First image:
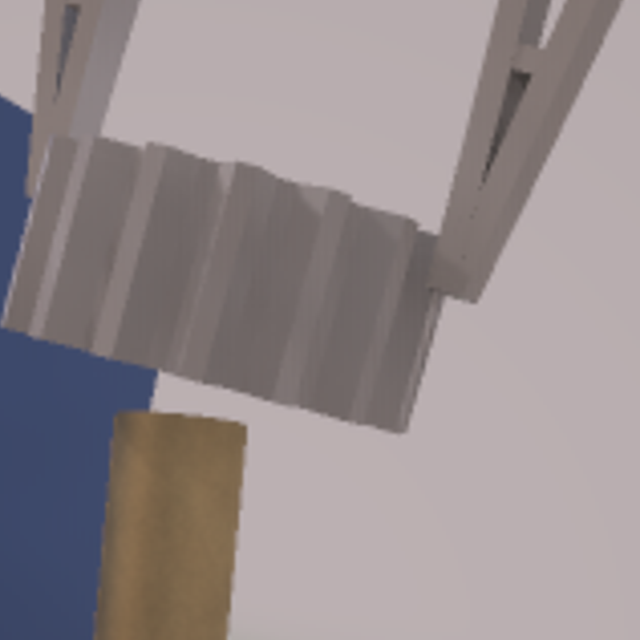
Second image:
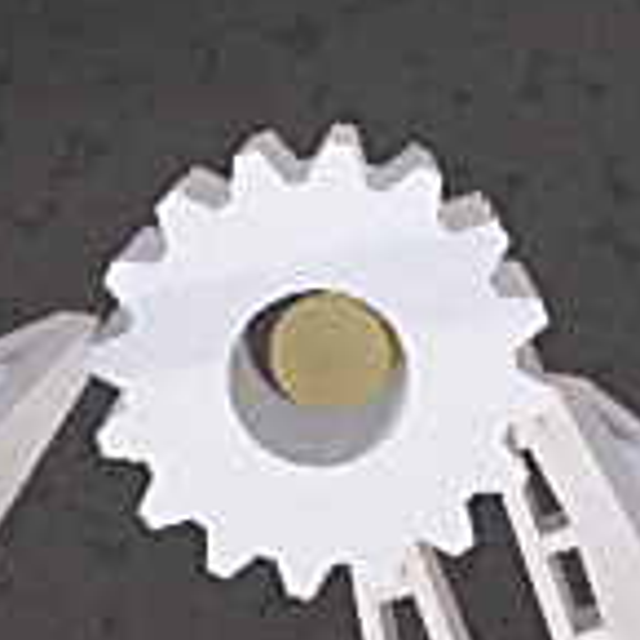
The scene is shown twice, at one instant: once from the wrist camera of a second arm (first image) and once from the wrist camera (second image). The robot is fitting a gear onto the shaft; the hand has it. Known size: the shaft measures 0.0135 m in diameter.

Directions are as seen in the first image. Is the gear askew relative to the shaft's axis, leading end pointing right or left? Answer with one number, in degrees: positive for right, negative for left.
-10
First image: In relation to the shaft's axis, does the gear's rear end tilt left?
no
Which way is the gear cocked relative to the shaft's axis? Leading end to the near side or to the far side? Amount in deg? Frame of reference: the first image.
far side, 8 degrees
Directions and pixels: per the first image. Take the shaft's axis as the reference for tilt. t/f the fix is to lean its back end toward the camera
false
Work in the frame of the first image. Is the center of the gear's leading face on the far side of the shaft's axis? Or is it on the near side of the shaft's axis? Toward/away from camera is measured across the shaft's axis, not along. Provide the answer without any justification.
far side
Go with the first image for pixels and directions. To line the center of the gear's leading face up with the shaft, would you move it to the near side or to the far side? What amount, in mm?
near side, 3 mm
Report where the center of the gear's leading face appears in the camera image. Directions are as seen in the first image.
[202, 376]
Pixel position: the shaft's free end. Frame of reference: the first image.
[181, 419]
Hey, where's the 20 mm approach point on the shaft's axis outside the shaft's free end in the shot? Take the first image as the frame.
[199, 228]
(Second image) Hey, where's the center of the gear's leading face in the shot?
[324, 330]
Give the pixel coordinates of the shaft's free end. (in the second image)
[329, 355]
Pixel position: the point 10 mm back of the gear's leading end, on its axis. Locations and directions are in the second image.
[321, 354]
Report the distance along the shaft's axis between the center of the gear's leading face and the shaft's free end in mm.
5 mm
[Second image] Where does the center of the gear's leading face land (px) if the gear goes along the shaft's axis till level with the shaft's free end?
[335, 324]
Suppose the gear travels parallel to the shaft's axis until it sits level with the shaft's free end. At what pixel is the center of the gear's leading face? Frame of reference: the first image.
[198, 423]
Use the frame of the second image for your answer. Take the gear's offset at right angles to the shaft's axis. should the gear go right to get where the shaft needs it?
no
